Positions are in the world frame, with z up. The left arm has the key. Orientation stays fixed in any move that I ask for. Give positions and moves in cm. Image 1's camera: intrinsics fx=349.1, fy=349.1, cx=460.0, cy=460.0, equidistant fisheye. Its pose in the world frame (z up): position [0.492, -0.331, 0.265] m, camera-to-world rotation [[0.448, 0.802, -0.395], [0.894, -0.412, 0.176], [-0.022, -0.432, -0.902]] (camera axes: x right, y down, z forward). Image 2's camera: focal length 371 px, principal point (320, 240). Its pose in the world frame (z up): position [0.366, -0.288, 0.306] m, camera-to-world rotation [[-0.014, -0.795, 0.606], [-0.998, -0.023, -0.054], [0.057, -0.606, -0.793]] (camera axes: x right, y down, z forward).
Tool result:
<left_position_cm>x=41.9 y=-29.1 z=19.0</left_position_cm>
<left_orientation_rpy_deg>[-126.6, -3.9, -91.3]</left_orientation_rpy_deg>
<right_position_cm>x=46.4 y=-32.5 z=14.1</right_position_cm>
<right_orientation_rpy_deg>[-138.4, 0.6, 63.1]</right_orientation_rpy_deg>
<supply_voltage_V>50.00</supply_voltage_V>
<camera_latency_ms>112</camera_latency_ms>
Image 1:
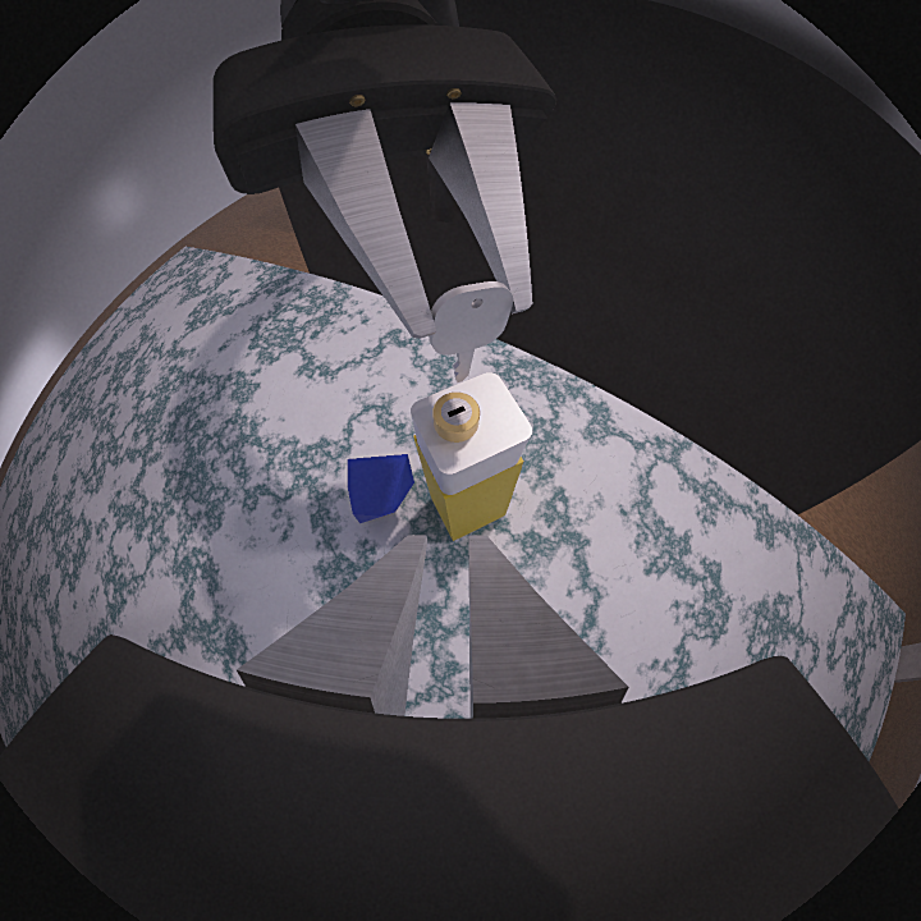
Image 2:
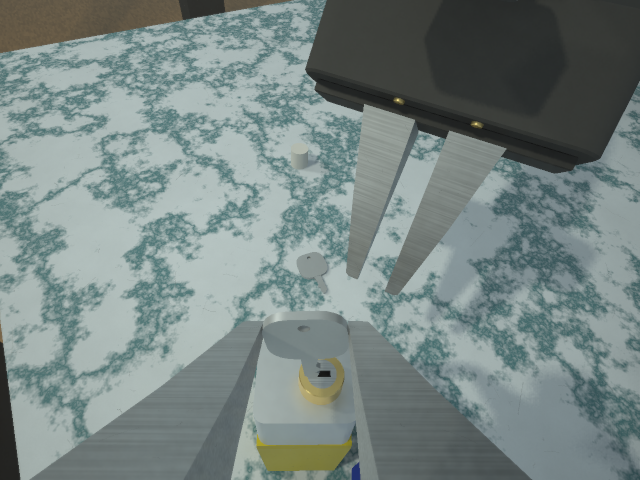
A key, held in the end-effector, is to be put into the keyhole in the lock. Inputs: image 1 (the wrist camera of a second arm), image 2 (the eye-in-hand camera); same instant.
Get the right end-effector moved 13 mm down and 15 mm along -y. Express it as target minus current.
x=0.0 y=-1.5 z=-1.3

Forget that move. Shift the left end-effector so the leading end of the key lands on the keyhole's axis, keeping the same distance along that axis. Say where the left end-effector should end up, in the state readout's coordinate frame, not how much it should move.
x=42.5 y=-29.5 z=18.9
